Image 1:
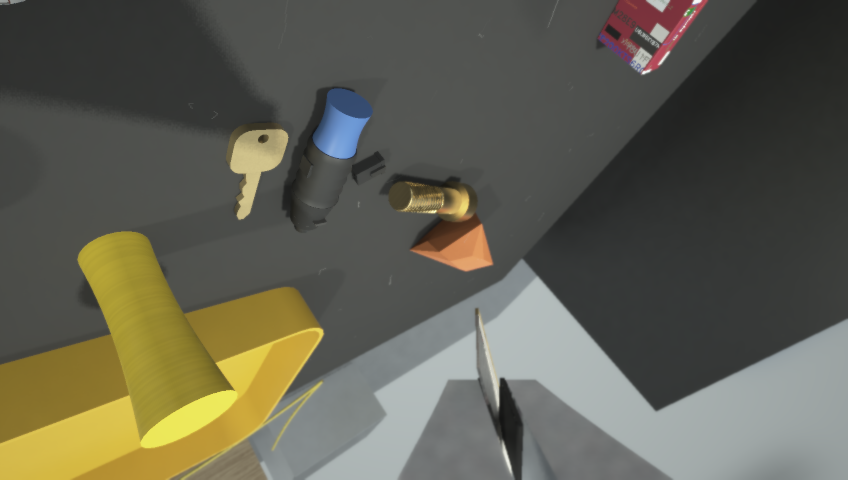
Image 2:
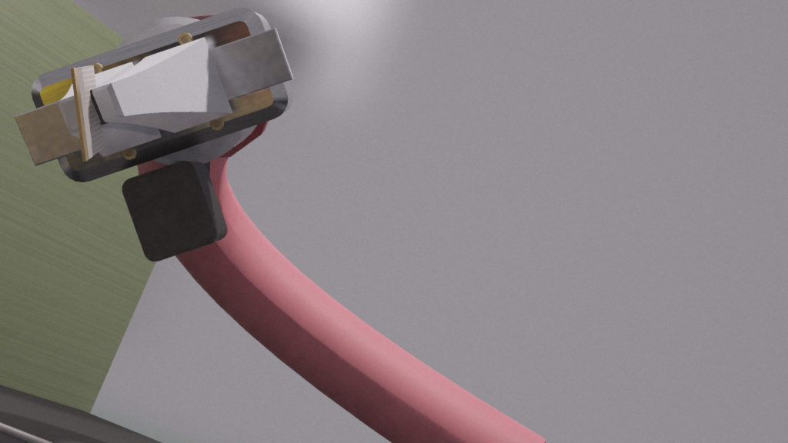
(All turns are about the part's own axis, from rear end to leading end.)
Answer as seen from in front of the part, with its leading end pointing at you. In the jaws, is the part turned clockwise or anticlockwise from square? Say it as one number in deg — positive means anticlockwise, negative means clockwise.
-16
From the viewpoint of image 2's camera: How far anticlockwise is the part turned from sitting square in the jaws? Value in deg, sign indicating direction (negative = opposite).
-16
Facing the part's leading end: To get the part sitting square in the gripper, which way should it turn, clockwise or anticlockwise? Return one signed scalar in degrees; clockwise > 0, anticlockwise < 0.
-16
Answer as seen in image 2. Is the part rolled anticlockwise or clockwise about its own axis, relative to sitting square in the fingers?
clockwise
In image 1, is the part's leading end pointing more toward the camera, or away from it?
away
